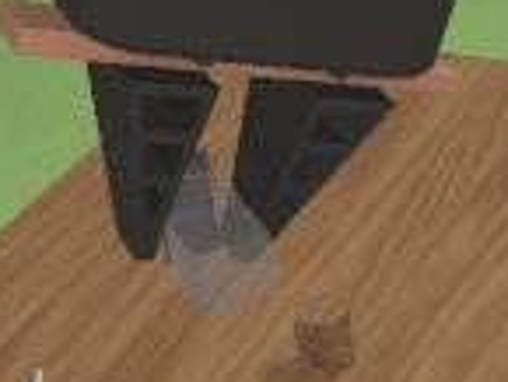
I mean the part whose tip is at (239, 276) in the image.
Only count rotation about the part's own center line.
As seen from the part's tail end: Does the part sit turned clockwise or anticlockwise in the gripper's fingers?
clockwise
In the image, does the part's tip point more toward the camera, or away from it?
toward
